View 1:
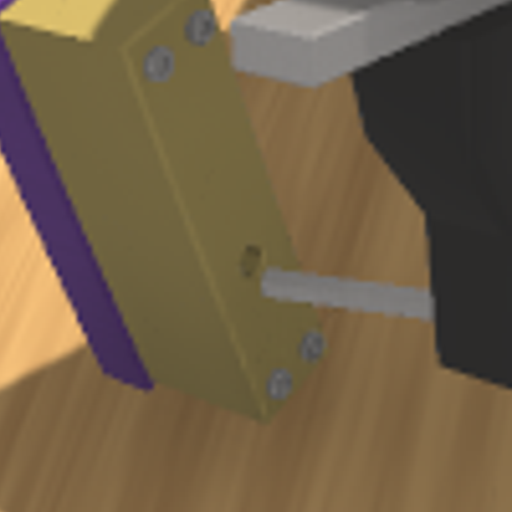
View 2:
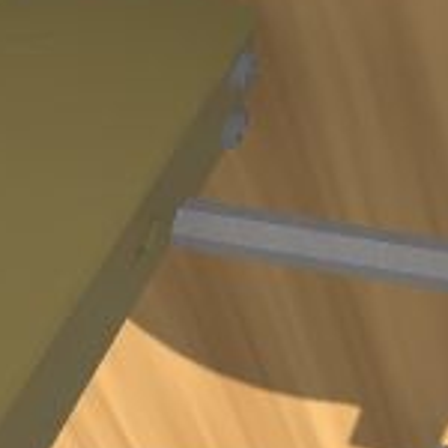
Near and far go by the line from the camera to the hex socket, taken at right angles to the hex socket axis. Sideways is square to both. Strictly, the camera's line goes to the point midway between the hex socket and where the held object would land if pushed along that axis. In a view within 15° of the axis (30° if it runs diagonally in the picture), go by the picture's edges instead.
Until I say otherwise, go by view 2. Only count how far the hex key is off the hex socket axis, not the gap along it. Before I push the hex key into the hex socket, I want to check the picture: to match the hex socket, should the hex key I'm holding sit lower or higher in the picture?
lower
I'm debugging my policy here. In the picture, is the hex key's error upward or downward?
Upward
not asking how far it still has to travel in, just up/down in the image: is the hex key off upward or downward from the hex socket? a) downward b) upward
b
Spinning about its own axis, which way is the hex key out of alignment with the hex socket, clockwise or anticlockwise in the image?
It's out clockwise.
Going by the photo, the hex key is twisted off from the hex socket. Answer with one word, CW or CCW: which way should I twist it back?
CCW
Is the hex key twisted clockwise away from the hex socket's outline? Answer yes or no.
Yes
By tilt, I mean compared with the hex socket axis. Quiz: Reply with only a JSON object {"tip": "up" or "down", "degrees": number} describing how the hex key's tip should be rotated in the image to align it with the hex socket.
{"tip": "up", "degrees": 6.6}
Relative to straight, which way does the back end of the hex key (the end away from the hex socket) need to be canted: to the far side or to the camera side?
Far side
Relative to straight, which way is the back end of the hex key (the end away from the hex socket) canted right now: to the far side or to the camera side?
Camera side
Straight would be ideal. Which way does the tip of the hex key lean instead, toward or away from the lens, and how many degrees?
Away from the lens, 8.5°
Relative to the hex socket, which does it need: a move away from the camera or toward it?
toward
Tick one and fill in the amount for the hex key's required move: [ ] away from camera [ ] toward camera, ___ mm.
Toward camera, 2.4 mm
